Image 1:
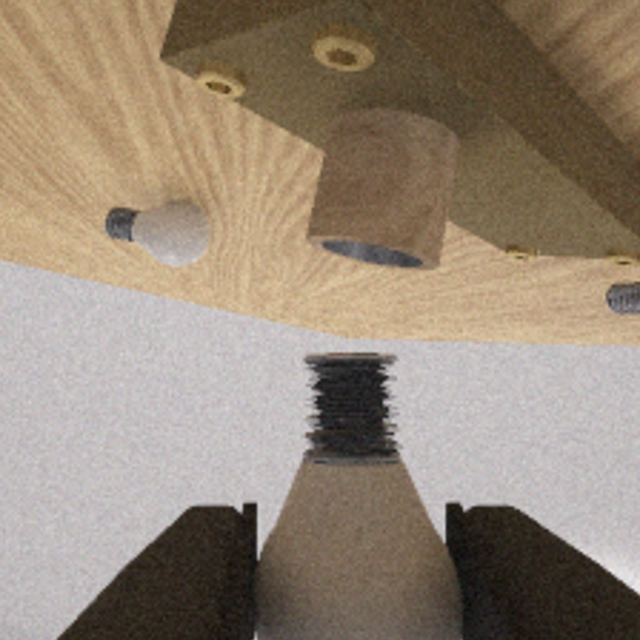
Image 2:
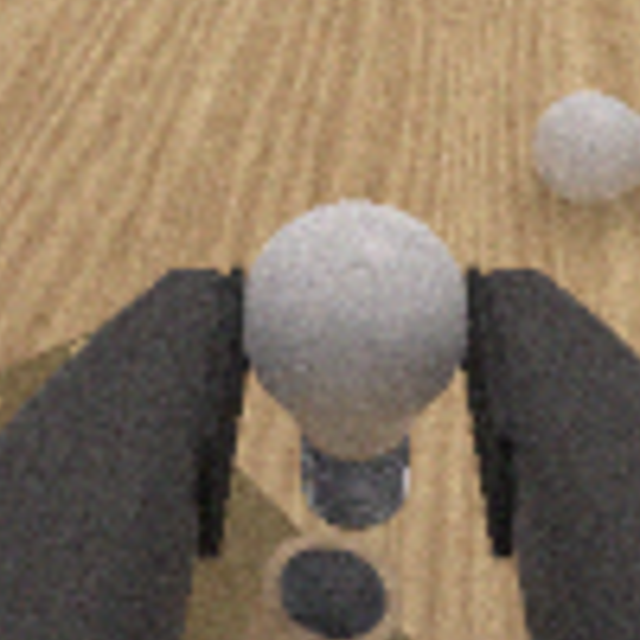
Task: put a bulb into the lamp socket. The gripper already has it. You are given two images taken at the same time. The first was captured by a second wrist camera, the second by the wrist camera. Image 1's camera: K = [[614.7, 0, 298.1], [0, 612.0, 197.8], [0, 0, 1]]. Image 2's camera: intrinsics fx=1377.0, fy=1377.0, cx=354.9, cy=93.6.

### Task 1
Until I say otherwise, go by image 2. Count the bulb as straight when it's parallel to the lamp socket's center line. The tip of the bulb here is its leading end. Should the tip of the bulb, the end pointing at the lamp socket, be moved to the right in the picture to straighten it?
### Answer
No
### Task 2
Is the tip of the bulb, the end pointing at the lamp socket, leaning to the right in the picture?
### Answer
Yes
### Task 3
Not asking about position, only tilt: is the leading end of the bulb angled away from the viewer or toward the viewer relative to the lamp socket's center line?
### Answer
Away
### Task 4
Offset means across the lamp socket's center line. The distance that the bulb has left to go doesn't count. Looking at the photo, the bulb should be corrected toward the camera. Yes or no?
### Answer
Yes
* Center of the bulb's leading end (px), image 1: [349, 355]
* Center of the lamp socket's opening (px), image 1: [370, 254]
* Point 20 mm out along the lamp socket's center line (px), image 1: [338, 422]
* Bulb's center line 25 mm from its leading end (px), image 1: [355, 585]
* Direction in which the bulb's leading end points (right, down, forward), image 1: [0.00, -0.95, 0.30]
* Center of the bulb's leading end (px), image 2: [355, 490]
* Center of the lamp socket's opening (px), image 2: [332, 591]
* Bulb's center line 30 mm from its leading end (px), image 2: [355, 287]
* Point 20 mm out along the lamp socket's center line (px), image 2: [371, 466]
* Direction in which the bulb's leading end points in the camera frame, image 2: [0.00, 0.83, 0.56]
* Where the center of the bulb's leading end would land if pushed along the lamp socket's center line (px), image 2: [332, 564]
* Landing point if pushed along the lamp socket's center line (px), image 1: [368, 258]
